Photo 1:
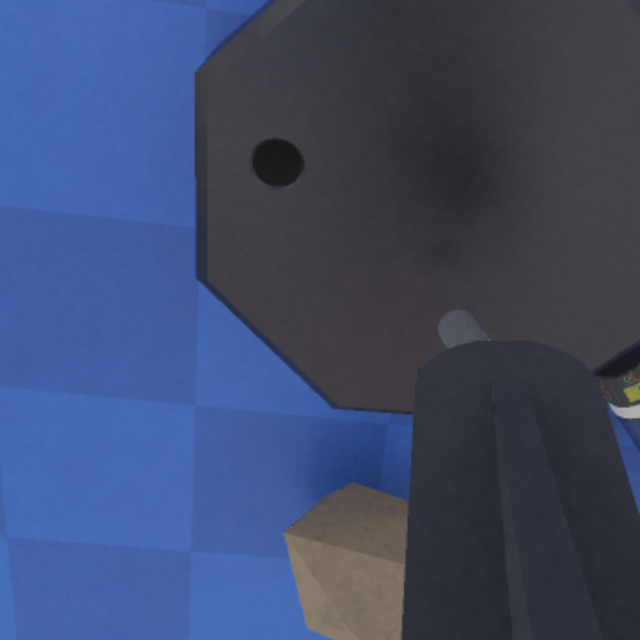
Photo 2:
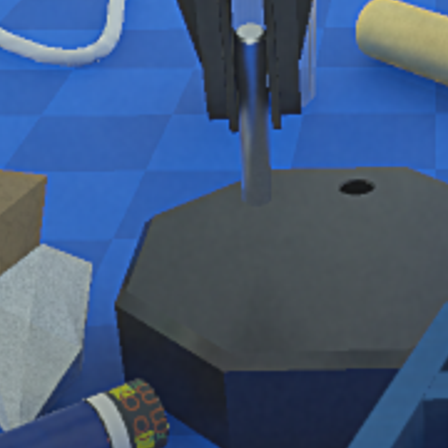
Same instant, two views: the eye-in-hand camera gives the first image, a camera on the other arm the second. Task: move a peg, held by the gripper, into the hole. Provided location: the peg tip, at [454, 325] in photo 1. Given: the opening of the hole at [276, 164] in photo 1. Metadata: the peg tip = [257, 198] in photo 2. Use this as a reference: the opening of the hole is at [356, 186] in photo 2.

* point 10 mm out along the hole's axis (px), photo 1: [265, 196]
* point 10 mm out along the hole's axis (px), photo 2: [354, 133]
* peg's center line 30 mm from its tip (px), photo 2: [250, 37]
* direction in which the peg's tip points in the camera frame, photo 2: [-0.06, 0.74, 0.66]
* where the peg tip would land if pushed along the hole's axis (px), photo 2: [261, 250]
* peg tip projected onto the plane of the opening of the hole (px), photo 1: [450, 289]
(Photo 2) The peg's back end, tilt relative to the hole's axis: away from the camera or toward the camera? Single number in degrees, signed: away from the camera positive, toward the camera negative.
-16
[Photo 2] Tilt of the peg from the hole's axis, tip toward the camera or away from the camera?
away
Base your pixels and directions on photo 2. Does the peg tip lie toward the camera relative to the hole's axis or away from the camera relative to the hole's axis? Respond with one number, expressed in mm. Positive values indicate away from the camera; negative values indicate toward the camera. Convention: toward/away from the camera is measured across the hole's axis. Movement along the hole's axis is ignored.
-21.0
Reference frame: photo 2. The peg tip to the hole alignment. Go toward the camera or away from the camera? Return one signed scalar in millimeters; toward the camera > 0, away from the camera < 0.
-21.0
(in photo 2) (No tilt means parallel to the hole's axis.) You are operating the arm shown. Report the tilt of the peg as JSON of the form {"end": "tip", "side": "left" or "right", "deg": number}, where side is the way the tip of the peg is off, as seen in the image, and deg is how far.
{"end": "tip", "side": "left", "deg": 2}
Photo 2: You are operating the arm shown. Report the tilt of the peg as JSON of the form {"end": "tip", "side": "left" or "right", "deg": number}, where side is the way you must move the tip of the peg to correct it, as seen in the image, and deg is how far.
{"end": "tip", "side": "right", "deg": 2}
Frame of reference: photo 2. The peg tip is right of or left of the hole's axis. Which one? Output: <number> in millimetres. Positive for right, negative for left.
-16.3
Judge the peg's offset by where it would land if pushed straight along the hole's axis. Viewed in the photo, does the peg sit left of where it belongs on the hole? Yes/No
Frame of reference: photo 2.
Yes
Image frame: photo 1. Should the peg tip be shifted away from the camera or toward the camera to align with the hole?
toward
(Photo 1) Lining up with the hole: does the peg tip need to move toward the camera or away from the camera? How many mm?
toward, 14.6 mm
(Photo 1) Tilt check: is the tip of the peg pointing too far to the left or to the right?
left
